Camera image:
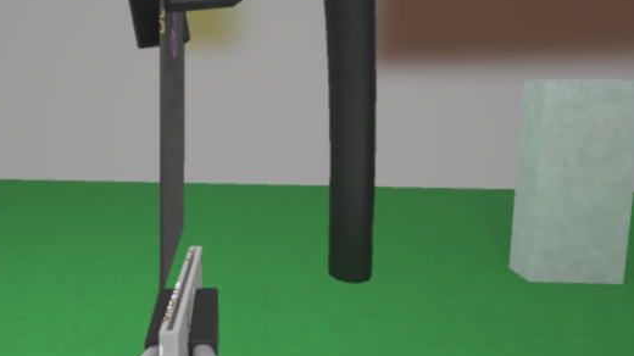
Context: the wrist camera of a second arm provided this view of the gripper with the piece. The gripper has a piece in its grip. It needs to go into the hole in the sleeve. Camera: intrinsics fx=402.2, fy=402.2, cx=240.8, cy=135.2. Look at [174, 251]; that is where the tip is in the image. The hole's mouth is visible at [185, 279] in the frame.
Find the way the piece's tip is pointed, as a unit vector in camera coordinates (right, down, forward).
[-0.01, 1.00, 0.03]
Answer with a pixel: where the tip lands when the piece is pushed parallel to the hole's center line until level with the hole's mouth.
[175, 278]
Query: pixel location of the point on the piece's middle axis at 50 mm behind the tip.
[175, 71]
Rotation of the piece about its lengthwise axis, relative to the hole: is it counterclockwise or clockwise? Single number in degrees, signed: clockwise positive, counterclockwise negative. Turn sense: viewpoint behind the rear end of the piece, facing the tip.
-3
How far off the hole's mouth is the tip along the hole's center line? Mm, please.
7.7 mm
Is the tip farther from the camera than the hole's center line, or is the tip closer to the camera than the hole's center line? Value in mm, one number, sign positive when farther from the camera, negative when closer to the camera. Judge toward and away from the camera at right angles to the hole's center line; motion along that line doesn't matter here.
0.6
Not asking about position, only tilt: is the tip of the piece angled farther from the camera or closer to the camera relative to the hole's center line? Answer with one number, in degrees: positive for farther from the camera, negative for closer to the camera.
-1
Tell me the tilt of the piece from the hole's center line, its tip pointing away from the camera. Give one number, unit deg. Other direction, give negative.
-1
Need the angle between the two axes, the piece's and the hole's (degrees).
1 deg
